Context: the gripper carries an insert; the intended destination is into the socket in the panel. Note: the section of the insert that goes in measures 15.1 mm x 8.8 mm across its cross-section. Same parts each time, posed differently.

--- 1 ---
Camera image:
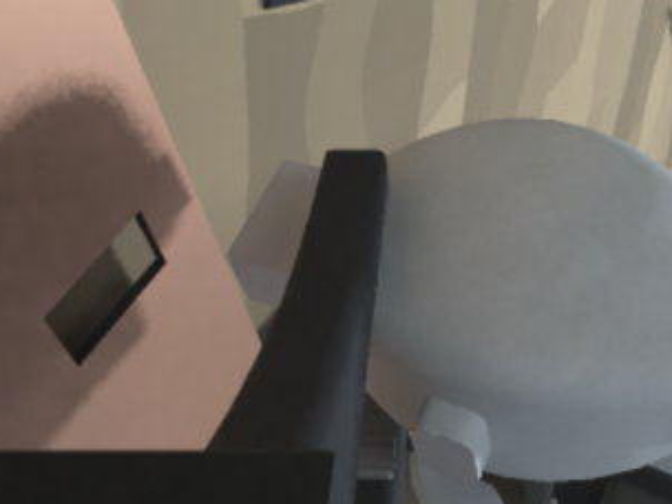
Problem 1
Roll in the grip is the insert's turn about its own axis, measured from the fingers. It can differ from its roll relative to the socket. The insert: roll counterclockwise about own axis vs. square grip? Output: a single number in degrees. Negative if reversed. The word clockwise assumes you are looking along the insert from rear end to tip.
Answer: +7
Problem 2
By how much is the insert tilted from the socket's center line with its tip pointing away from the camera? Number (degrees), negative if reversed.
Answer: -2
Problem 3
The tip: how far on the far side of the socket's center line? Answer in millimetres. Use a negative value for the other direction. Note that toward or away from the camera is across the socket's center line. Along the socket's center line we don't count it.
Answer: +6.0
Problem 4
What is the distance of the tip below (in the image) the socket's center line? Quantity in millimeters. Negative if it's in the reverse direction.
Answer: -13.5
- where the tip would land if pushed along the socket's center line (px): (185, 197)
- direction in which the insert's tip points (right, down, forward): [-0.95, -0.24, 0.21]

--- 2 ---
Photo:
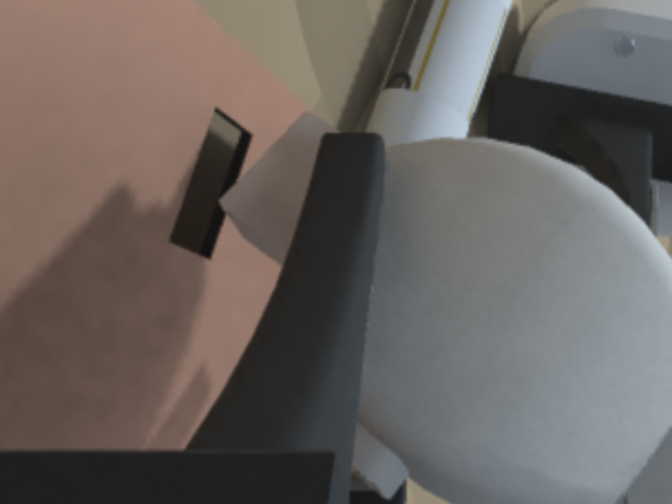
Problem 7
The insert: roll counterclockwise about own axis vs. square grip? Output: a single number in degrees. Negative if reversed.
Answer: +15
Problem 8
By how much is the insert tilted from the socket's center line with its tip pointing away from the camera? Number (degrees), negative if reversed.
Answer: +4
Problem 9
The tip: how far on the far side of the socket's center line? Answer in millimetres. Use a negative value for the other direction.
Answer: +0.5
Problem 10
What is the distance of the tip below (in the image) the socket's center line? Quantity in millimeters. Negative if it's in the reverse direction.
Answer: -3.2
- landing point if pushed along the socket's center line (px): (221, 159)
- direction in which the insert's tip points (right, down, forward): [-0.80, -0.55, 0.25]

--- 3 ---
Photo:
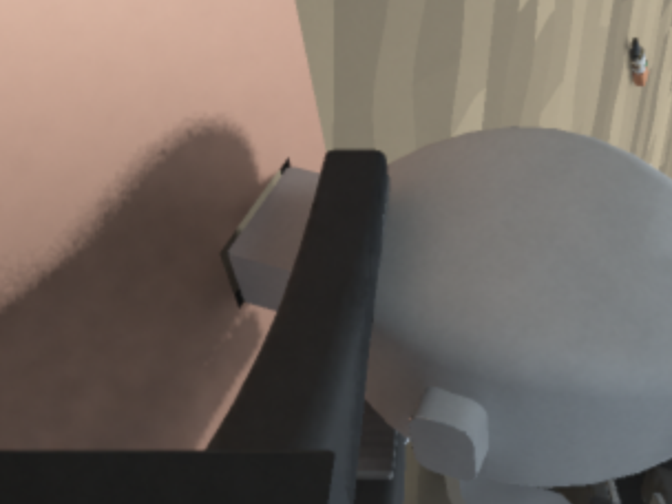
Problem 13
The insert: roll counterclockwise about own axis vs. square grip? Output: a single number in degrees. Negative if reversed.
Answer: 0
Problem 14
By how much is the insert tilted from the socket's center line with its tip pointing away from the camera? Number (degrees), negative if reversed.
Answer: 0
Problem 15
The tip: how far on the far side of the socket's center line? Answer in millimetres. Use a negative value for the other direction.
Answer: 0.0
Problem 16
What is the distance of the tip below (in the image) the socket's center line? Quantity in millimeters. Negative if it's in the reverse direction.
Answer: 0.0
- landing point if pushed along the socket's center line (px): (264, 232)
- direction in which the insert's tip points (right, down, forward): [-0.95, -0.24, 0.21]
